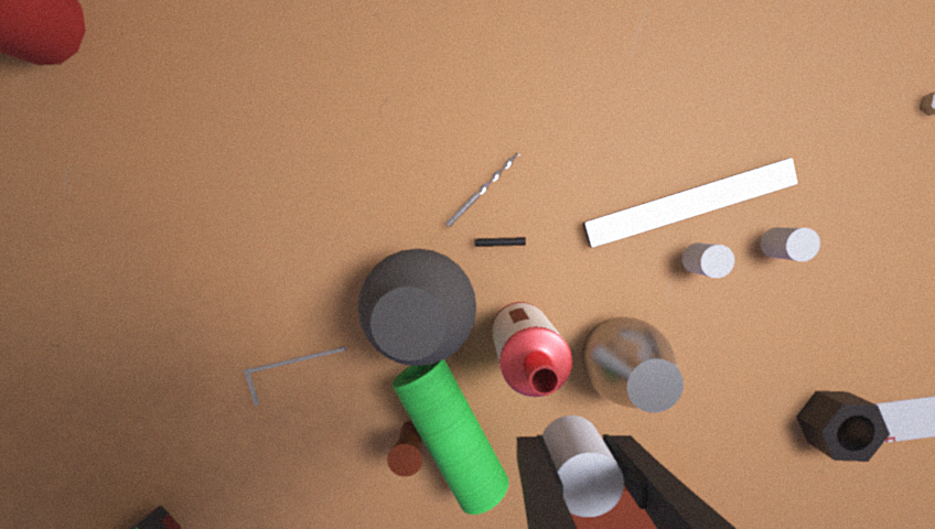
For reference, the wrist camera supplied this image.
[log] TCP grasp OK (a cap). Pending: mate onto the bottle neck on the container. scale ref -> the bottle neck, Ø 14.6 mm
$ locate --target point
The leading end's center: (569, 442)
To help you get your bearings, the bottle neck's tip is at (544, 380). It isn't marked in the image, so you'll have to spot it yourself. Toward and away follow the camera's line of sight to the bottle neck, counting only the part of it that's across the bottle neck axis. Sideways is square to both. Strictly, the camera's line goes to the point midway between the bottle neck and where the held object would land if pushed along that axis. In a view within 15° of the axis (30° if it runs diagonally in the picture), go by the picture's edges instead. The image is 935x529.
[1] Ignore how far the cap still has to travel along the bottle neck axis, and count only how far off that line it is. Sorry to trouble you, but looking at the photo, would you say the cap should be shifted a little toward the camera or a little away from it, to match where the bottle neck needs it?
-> toward
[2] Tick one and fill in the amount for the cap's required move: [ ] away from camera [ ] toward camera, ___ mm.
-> Toward camera, 1.3 mm
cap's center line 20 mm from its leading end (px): (587, 481)
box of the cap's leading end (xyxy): [540, 414, 598, 469]
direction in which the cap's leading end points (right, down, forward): [0.00, -0.12, 0.99]
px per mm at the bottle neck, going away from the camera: 2.1
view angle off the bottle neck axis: 25°
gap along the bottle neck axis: 47.3 mm
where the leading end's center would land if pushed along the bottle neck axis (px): (543, 384)
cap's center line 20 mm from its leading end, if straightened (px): (587, 481)
